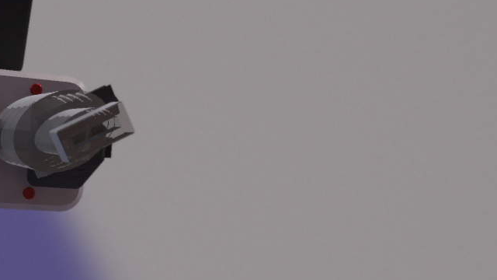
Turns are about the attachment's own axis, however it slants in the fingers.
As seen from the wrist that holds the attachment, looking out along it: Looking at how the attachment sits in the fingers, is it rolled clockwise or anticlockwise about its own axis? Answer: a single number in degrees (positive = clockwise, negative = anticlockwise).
29
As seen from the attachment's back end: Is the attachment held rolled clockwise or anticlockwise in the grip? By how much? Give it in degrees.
clockwise, 29°
